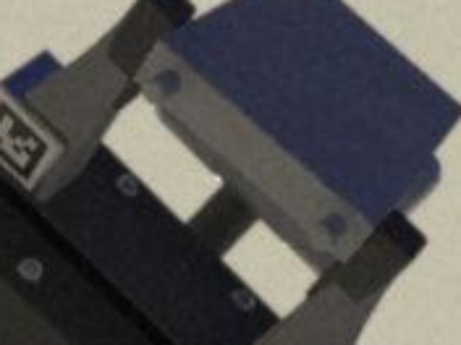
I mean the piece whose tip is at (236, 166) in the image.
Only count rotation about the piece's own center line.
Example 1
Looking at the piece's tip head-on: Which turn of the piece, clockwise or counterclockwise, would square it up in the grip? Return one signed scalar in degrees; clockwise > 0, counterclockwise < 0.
4
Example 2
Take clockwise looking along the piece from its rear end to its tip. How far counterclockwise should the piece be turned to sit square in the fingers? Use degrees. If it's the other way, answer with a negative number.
4
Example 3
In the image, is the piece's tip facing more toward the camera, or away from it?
Toward
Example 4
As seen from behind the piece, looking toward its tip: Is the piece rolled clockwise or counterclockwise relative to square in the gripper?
Clockwise
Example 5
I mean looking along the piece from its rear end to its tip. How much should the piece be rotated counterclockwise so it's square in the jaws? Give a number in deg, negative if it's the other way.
4
